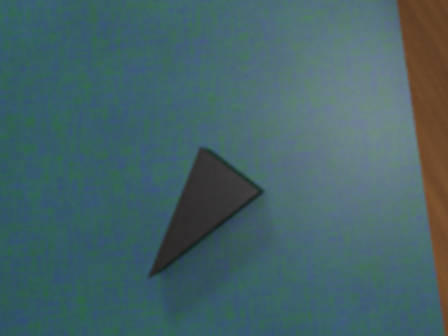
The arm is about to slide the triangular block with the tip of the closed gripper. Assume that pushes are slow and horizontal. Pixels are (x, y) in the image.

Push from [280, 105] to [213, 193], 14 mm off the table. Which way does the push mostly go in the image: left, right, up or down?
down

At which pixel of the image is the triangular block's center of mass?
[207, 204]

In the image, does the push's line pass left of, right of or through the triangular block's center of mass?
Through it

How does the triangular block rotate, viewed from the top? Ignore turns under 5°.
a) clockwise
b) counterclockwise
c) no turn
c
